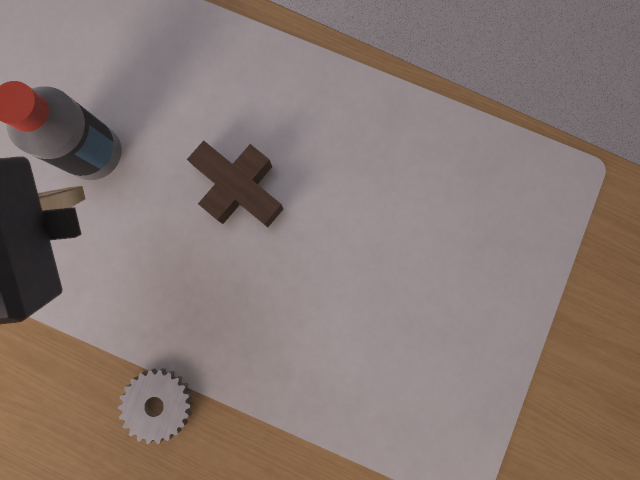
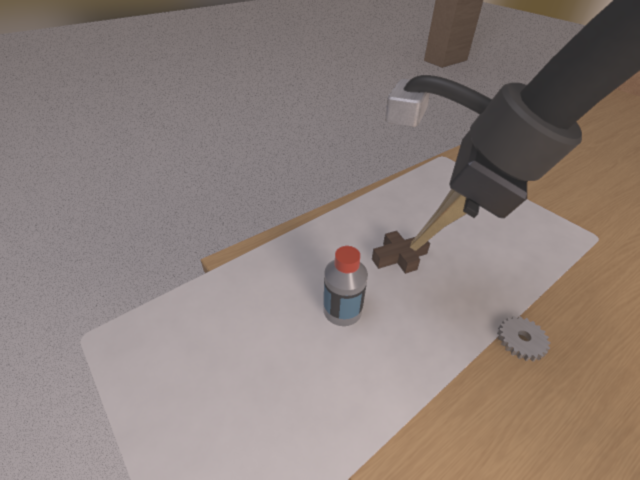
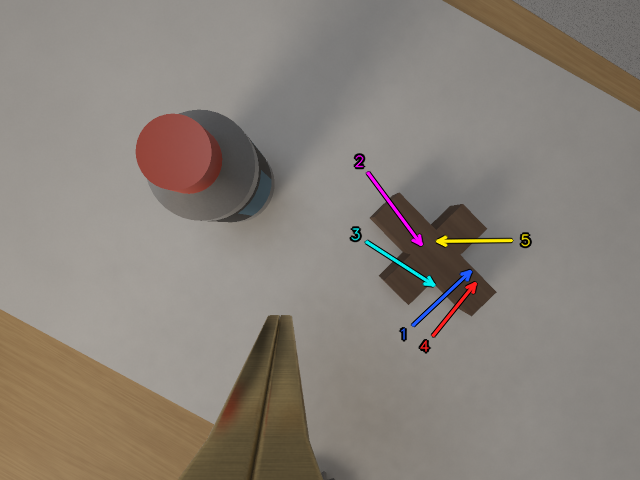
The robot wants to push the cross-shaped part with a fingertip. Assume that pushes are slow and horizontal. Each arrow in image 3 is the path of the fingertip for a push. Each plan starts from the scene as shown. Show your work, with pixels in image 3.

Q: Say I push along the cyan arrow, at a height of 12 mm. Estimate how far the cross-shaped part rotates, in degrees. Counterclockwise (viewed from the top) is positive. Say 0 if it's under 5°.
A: Center of mass: [430, 253]
Path: [366, 242] to [433, 284]
Looking along the push, its line passes 15 mm right of the center of mass.
Pushing on the right turns it counterclockwise.
Answer: 45

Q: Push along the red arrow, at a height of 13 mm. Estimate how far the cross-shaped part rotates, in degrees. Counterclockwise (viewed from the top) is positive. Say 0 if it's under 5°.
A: Center of mass: [430, 253]
Path: [433, 335] to [475, 283]
Looking along the push, its line passes 32 mm right of the center of mass.
Pushing on the right turns it counterclockwise.
Answer: 24

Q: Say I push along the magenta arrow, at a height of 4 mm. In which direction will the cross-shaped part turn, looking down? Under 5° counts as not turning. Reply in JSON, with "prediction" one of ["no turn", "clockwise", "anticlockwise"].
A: Center of mass: [430, 253]
Path: [368, 173] to [420, 244]
The line of the push goes through the center of mass.
That leaves almost no lever to turn it.
Answer: {"prediction": "no turn"}
